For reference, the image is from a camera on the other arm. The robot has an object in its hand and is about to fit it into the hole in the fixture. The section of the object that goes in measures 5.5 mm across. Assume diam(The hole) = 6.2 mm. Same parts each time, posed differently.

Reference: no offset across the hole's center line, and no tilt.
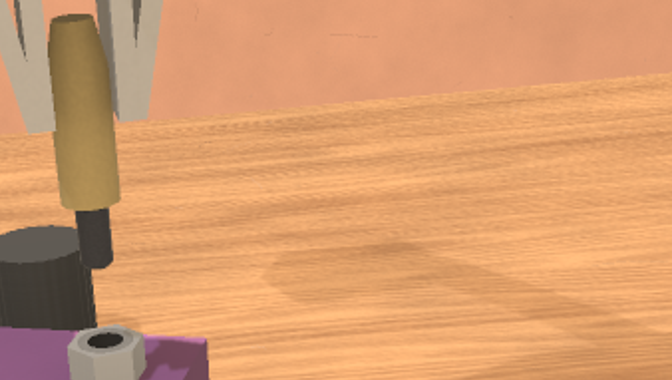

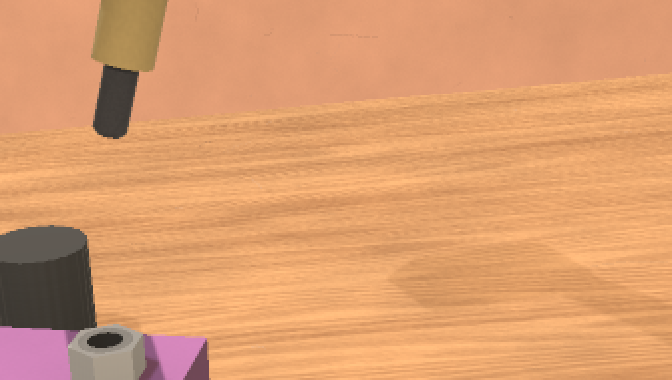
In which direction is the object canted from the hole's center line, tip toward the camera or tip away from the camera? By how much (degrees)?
2° toward

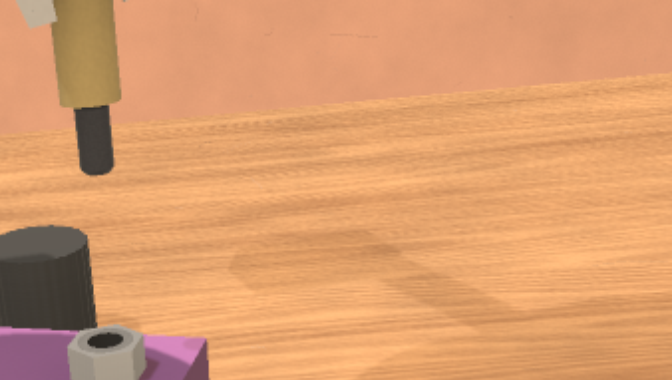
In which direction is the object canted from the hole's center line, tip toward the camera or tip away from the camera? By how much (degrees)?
4° toward
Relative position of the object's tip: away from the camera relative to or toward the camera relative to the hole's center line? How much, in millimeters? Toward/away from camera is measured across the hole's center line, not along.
2 mm away

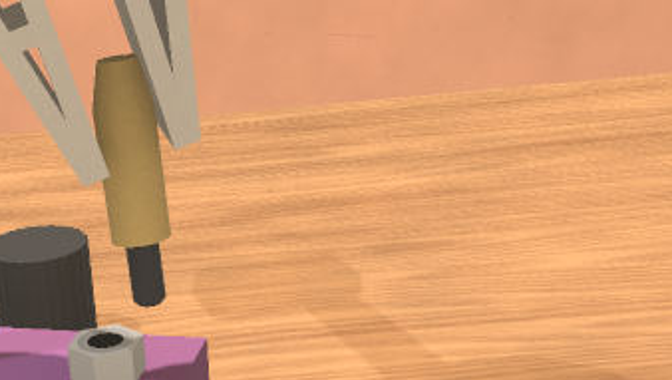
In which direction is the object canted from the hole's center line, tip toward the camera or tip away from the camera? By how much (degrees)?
5° toward
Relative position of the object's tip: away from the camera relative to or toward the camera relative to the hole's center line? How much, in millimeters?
3 mm toward

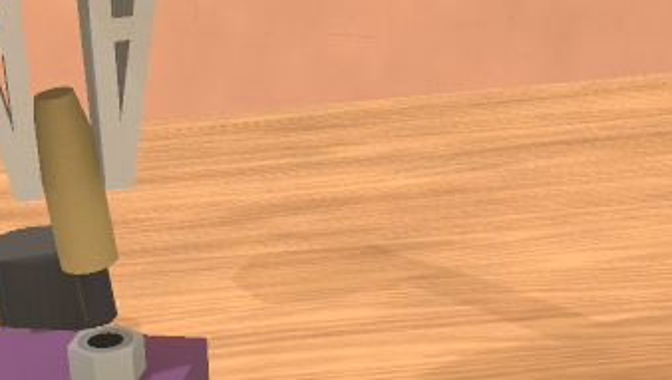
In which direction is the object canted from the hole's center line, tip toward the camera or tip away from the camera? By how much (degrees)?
2° away
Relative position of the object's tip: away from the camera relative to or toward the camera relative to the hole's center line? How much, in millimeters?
1 mm away

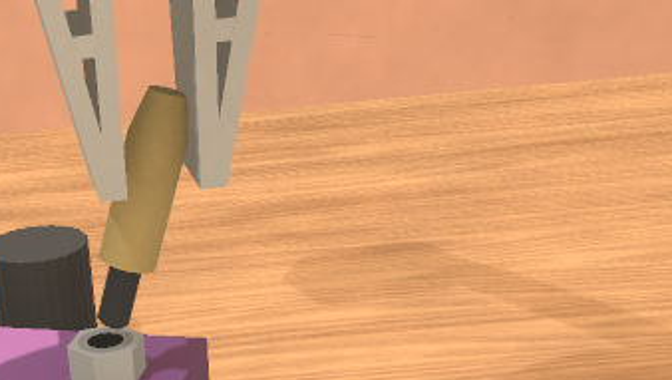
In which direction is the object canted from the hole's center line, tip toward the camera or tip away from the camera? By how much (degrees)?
3° toward
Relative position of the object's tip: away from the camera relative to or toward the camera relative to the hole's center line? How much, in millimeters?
1 mm toward
